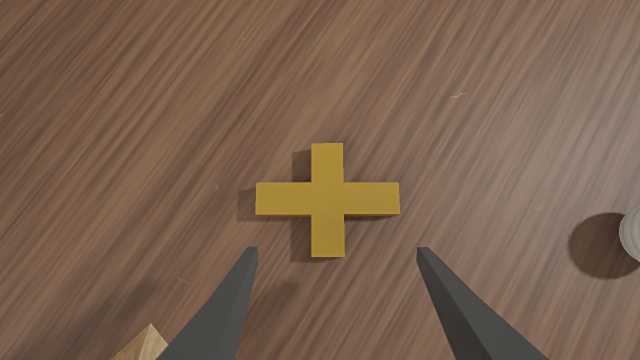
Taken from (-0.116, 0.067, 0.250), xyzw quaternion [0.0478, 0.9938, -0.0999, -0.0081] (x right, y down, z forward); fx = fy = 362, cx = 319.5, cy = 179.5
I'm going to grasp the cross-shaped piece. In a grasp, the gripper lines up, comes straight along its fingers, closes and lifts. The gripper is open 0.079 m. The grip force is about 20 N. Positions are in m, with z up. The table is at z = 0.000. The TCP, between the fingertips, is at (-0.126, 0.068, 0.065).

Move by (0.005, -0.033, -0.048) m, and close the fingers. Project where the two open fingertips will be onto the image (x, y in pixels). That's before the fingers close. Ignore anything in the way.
(260, 202) and (382, 202)

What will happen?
The fingers miss it, and close on air.

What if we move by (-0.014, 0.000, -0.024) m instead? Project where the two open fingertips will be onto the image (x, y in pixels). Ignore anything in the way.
(290, 250) and (430, 250)

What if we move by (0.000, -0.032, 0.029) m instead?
(243, 179) and (423, 179)

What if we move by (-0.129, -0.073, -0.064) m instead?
(445, 133) and (554, 133)

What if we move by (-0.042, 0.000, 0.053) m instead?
(350, 241) and (570, 241)

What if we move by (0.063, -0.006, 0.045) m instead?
(70, 252) and (281, 252)

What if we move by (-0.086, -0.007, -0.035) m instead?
(409, 226) and (540, 227)

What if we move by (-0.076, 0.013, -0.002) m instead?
(411, 264) and (567, 264)
